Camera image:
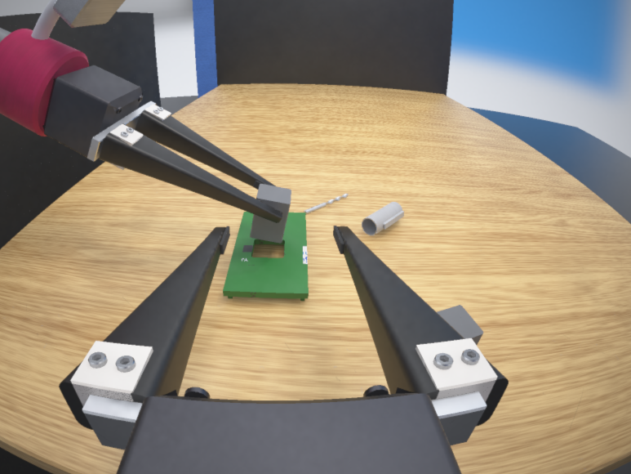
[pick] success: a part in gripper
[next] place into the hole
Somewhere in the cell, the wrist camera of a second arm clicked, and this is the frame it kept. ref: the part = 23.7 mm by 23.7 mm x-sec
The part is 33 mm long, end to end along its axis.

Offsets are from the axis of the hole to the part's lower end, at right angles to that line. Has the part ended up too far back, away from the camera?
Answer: Yes
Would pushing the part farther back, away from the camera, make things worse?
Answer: Yes
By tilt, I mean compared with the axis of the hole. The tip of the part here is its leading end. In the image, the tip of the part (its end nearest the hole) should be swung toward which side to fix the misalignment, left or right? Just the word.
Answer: right
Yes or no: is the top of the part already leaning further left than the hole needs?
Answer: no
